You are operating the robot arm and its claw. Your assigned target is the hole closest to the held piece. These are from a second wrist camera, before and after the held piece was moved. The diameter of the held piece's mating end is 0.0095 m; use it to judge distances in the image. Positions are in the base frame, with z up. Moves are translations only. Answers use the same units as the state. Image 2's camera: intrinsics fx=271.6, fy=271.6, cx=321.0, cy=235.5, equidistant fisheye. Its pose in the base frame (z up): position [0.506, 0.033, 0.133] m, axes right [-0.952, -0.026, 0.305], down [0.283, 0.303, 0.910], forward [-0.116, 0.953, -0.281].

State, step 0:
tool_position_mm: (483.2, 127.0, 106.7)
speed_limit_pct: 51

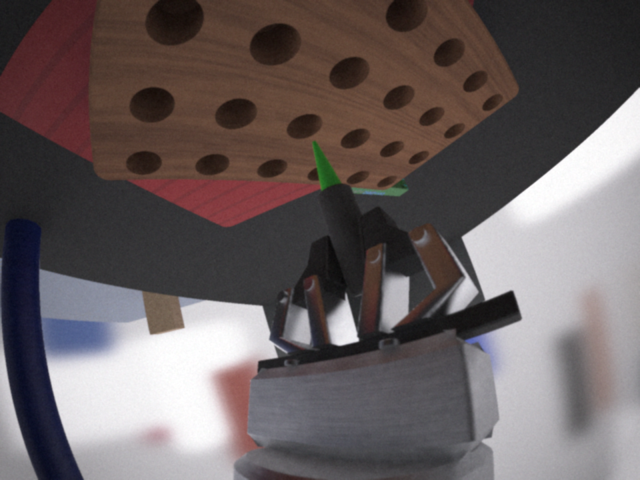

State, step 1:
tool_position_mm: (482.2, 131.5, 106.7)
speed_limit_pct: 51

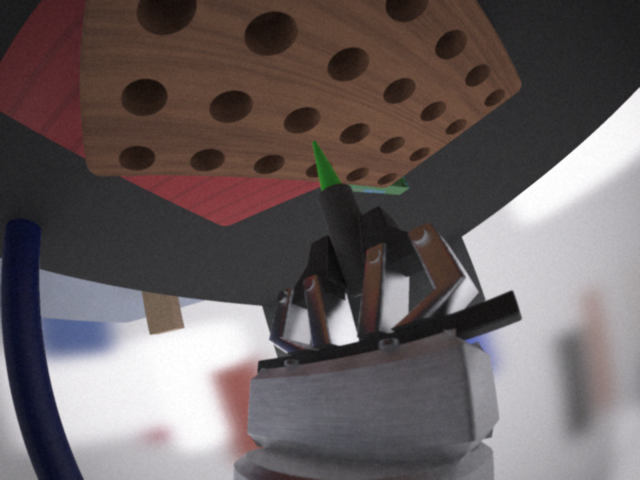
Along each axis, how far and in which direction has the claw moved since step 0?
(-1.0, 4.5, 0.0)
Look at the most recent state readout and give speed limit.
51%
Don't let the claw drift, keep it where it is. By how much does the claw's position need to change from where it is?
(0.0, 0.0, 0.0)
